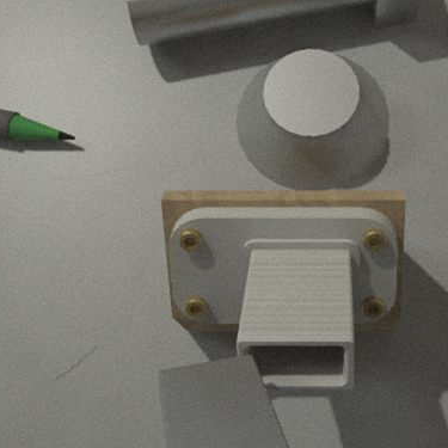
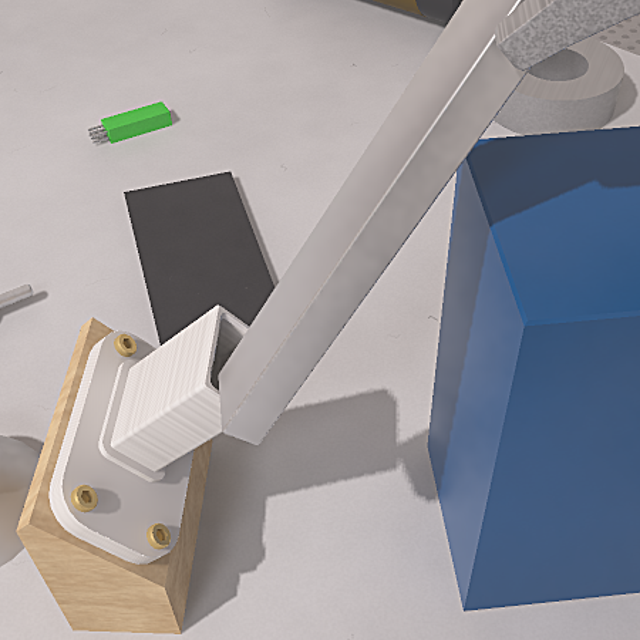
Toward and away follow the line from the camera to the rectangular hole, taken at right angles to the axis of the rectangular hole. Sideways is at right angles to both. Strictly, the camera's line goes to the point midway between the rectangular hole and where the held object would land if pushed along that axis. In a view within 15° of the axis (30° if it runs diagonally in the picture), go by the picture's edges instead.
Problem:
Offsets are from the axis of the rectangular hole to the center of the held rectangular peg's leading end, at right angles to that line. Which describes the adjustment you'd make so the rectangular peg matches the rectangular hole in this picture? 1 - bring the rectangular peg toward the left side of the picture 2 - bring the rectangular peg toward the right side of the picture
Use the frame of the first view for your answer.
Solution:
2
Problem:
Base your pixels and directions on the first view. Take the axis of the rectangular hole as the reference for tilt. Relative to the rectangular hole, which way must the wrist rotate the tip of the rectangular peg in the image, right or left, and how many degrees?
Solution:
Right, 14 degrees
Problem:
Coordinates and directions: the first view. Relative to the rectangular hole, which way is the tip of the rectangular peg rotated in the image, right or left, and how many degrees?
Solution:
Left, 14 degrees
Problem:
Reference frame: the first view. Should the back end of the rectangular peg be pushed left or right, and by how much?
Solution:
Left, 14°
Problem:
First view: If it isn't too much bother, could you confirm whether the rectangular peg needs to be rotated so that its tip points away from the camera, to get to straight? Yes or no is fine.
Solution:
No
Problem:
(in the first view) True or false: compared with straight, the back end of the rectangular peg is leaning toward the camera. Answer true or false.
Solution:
true
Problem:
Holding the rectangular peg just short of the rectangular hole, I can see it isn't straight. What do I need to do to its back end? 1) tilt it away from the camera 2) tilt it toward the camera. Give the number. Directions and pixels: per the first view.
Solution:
1
